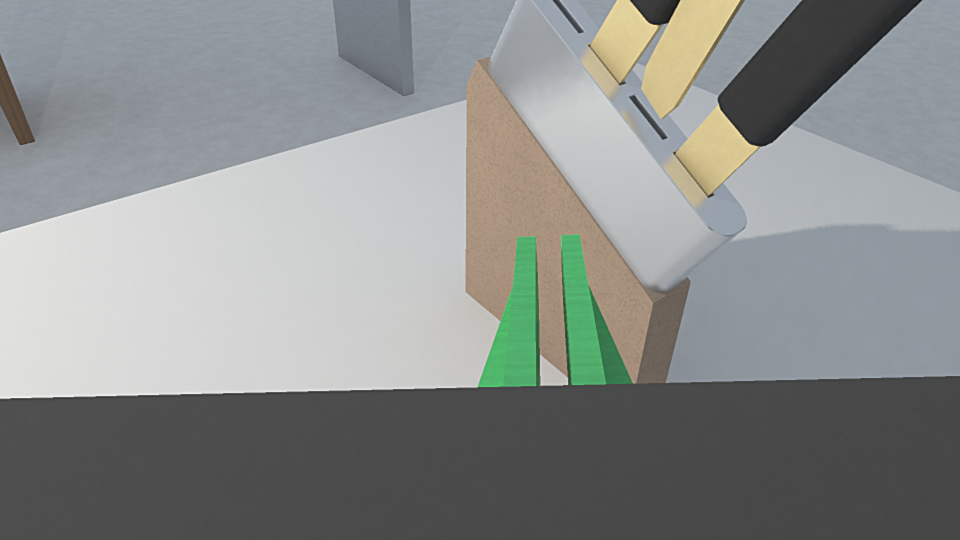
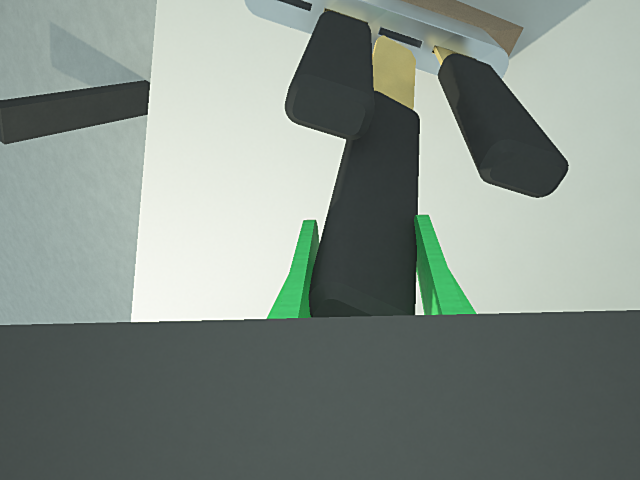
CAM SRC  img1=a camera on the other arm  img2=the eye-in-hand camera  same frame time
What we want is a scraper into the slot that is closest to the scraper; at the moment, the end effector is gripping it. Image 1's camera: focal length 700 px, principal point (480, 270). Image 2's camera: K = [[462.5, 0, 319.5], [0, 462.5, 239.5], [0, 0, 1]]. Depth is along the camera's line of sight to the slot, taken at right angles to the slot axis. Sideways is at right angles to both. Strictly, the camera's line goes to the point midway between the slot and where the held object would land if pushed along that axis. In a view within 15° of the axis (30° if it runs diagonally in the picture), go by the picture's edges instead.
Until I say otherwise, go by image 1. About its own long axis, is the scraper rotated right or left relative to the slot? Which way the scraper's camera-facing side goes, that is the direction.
Left
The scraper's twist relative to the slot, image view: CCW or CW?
CW
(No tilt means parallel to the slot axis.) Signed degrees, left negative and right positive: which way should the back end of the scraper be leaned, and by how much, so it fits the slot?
+6°
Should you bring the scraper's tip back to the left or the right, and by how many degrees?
The left, 6°
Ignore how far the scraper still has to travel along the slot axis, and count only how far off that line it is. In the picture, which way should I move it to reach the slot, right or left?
right
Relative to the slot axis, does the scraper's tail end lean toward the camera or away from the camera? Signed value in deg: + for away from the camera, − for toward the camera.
-6
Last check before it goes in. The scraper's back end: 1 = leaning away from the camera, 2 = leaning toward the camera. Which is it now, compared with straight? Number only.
2
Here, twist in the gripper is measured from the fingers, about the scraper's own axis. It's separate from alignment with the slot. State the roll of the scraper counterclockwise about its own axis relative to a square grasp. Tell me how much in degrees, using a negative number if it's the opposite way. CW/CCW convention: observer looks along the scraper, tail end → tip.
-31
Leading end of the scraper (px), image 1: (652, 103)
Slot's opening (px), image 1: (649, 116)
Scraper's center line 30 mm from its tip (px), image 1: (694, 29)
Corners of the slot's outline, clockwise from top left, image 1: (629, 97), (635, 94), (668, 137), (662, 139)
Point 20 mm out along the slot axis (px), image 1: (683, 72)
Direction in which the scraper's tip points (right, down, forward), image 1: [-0.17, 0.47, 0.87]
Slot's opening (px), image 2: (400, 37)
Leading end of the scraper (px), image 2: (396, 44)
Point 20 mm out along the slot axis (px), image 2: (403, 50)
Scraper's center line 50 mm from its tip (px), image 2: (389, 98)
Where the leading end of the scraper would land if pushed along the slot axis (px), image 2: (396, 40)
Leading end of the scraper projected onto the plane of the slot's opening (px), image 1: (643, 114)
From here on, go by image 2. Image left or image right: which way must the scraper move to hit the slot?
Image right
